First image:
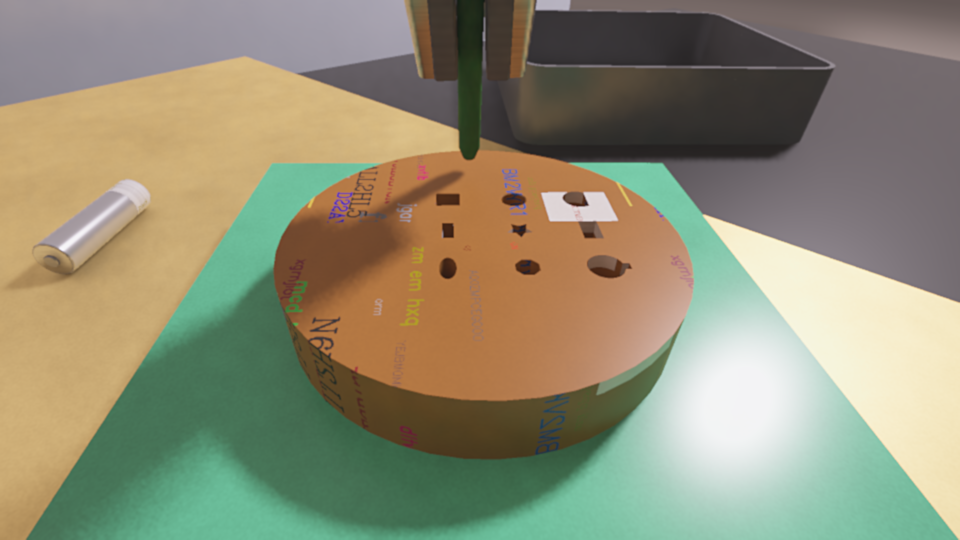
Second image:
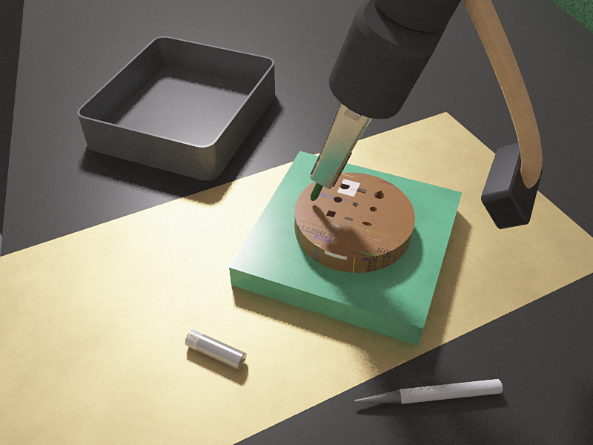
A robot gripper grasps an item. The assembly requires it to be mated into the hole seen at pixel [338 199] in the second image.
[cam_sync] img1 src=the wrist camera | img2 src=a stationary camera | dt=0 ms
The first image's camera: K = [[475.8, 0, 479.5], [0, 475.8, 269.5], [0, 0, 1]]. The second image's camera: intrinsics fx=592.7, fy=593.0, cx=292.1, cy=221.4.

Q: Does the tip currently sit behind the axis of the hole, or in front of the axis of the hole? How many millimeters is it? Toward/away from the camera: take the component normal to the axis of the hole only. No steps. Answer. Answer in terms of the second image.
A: In front, 6.4 mm
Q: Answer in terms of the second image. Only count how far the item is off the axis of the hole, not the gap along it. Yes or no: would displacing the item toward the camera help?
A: No
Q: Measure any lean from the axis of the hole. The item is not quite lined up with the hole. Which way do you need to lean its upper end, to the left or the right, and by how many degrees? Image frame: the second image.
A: To the left, 16°
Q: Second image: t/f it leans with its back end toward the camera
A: true
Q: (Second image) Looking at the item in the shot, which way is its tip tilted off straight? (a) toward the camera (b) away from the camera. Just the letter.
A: b
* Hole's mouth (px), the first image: [513, 199]
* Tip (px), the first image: [469, 156]
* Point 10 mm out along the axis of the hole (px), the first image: [515, 169]
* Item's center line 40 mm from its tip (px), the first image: [470, 38]
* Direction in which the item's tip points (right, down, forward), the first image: [-0.03, 0.57, 0.82]
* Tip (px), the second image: [312, 199]
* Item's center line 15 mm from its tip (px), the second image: [317, 189]
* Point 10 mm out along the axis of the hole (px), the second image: [338, 191]
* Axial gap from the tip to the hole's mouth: 4.6 mm
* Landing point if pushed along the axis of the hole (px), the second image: [312, 202]
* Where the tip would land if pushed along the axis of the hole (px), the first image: [468, 168]
